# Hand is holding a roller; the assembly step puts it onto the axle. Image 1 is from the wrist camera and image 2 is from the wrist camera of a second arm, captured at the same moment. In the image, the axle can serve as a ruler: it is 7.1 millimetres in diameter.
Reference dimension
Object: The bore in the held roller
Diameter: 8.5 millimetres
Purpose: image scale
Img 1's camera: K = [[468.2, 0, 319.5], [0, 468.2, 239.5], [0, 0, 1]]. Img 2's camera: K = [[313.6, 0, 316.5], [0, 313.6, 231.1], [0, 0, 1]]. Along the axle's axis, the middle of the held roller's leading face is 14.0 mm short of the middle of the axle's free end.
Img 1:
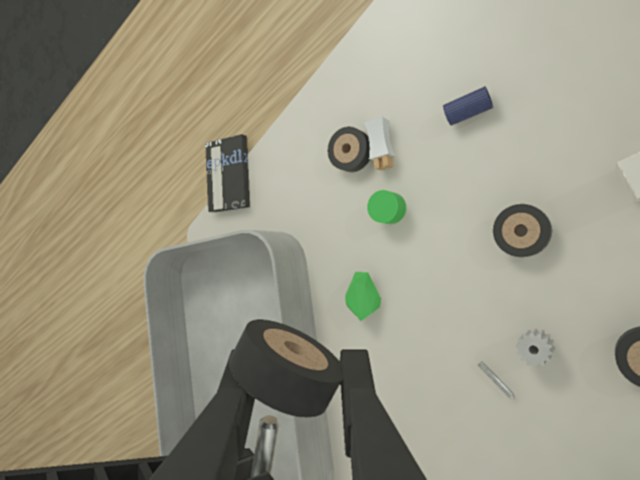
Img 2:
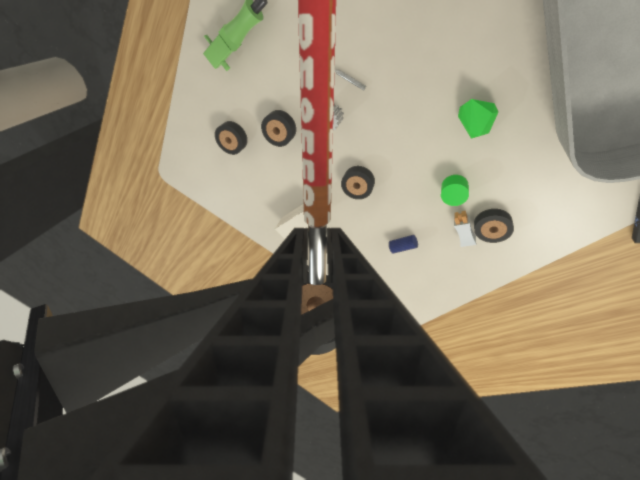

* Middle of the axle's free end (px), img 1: x=270, y=419
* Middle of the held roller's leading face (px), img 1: x=278, y=383
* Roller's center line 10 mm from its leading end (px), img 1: x=291, y=356
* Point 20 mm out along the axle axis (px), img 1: x=279, y=365
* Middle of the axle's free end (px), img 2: x=317, y=281
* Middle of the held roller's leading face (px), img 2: x=316, y=305
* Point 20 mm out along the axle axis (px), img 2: x=317, y=315
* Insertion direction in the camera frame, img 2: [0.00, -0.84, -0.54]
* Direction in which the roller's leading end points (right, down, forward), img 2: [0.11, -0.64, -0.76]
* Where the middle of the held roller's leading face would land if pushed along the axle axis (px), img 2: x=316, y=281
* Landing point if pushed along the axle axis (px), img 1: x=271, y=420
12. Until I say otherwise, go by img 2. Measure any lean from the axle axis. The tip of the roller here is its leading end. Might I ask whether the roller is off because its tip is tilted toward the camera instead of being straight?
Yes
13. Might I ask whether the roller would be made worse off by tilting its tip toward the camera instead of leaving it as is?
Yes
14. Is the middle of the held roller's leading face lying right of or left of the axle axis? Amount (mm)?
0.6 mm left
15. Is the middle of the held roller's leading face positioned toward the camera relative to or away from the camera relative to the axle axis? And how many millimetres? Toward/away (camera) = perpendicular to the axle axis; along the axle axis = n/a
0.3 mm away
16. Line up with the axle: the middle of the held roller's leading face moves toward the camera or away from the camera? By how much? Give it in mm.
0.3 mm toward
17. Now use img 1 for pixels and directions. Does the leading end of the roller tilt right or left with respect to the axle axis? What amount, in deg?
17° left
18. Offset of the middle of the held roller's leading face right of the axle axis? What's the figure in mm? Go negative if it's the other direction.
0.6
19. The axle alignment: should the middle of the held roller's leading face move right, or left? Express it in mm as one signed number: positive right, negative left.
-0.6
